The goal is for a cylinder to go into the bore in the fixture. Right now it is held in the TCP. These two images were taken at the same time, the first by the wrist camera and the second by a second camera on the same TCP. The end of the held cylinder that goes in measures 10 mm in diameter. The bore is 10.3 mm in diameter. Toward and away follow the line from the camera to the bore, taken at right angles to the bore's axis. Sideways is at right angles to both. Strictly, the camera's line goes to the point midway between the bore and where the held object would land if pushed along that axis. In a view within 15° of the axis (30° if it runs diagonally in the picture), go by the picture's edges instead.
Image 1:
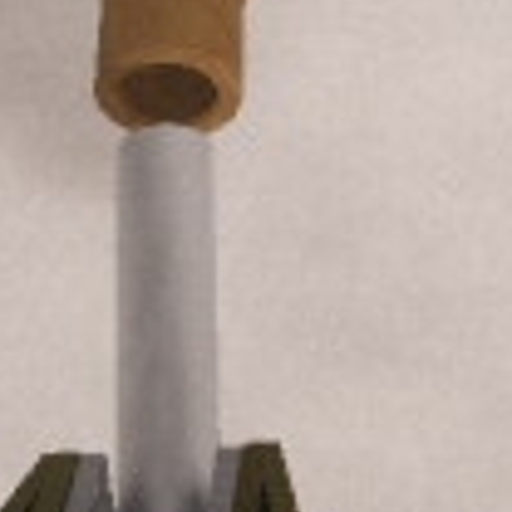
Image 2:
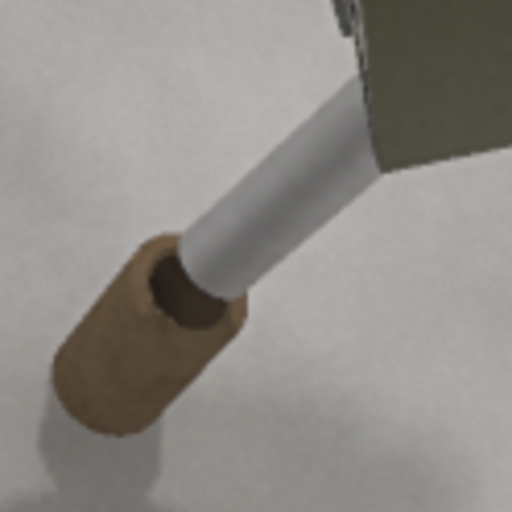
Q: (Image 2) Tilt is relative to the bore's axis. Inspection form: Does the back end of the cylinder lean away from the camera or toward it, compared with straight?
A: The back end leans 8° away from the camera.
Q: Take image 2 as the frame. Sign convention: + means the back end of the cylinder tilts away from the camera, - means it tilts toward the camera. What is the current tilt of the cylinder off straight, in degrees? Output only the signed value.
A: +8
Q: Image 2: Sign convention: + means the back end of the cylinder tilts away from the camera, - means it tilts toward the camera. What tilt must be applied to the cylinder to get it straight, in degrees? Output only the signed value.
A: -8
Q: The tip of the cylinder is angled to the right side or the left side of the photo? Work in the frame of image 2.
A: It is angled to the left side.
